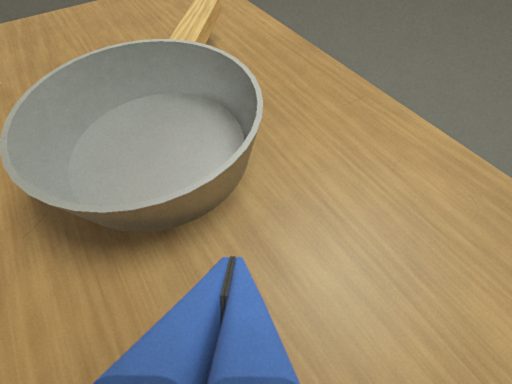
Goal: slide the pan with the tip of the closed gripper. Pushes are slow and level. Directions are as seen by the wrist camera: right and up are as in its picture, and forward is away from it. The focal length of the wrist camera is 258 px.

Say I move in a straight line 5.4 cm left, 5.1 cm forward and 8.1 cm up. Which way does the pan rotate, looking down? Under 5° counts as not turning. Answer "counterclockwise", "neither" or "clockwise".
neither

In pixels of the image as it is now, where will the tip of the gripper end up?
(155, 122)
